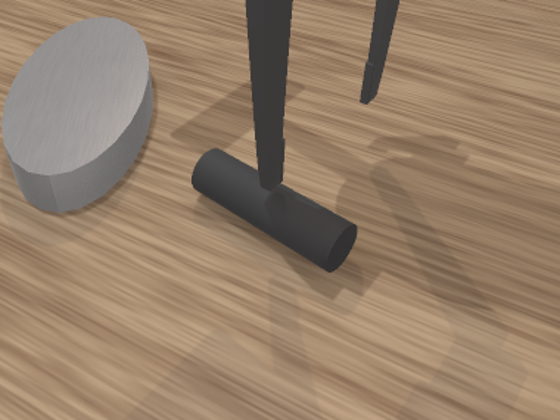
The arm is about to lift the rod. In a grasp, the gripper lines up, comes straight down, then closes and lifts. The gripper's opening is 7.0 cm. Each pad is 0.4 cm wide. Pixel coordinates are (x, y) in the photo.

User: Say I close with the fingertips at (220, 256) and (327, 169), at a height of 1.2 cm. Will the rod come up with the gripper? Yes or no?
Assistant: Yes
